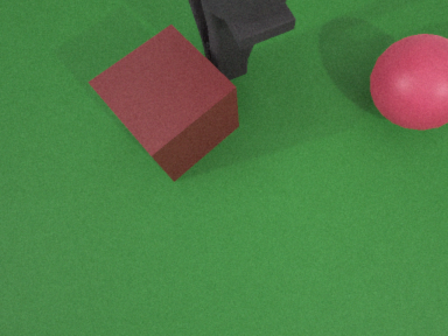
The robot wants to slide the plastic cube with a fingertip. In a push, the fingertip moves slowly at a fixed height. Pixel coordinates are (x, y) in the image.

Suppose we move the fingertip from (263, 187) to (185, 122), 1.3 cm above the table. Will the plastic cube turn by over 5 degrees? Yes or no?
No
